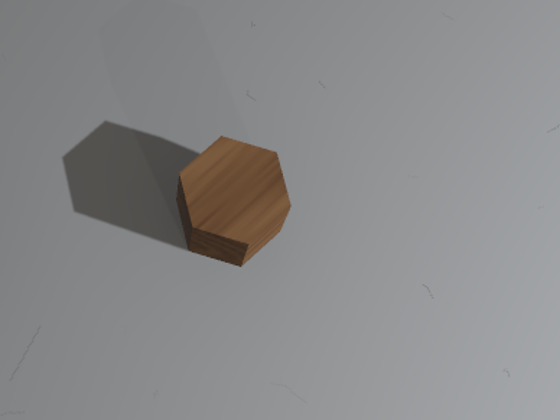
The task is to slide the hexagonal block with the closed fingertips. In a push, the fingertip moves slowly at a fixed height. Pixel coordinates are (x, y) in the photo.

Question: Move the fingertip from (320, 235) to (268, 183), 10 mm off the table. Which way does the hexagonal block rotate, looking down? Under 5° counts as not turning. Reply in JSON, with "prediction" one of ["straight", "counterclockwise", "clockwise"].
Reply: {"prediction": "counterclockwise"}
